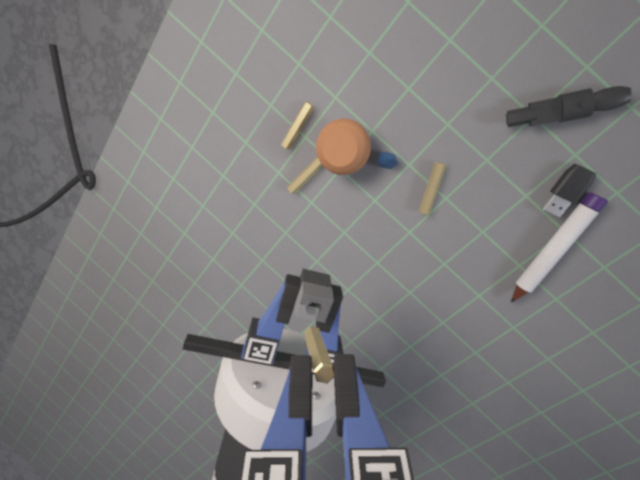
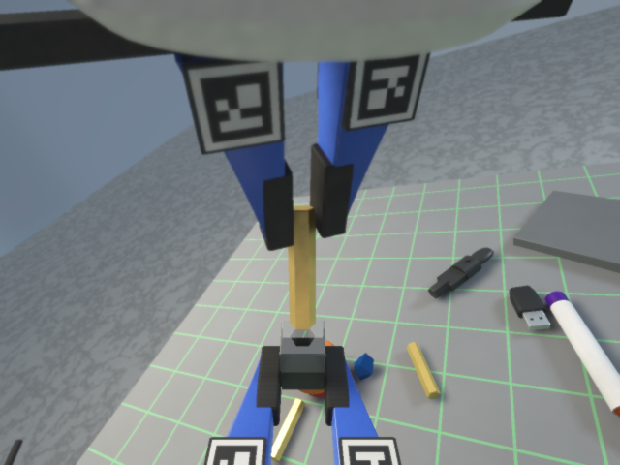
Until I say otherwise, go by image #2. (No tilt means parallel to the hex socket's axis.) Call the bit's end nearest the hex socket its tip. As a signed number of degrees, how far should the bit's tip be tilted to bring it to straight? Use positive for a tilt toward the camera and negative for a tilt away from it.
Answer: -21°
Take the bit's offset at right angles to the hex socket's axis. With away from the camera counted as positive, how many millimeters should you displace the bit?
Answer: 4.6 mm
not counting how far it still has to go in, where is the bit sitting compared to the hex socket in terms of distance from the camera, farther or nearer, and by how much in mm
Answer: nearer, 4.6 mm
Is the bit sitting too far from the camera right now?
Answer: No
